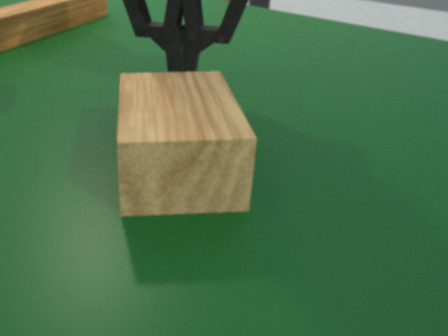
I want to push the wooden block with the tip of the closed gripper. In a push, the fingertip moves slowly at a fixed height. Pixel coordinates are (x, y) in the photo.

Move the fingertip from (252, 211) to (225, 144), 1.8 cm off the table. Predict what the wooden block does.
It slides, and turns counterclockwise by about 10° (seen from above).
